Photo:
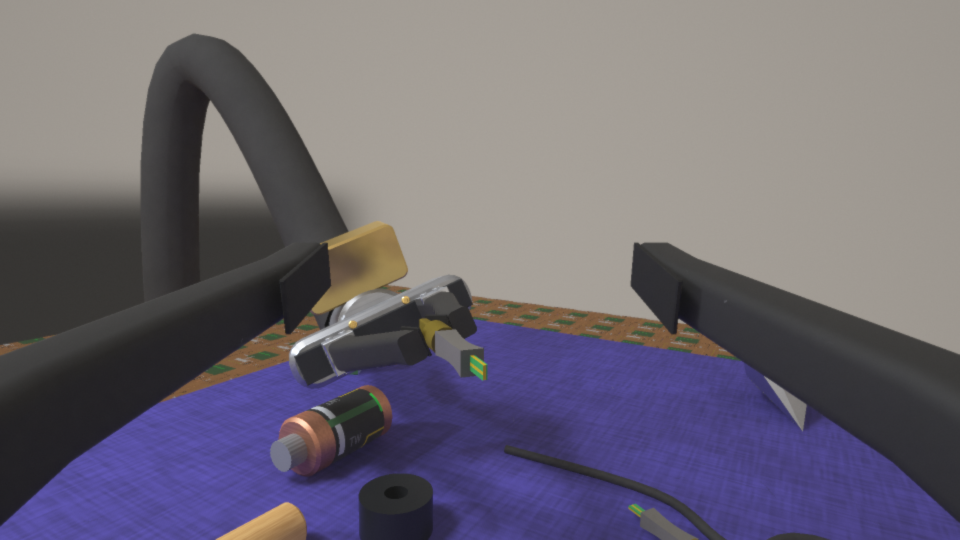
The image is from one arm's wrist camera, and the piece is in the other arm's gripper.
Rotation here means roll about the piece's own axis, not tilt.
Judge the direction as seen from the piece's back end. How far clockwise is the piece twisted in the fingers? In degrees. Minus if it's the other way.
-21
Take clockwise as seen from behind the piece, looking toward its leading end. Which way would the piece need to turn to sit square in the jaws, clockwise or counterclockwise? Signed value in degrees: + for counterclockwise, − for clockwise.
-21
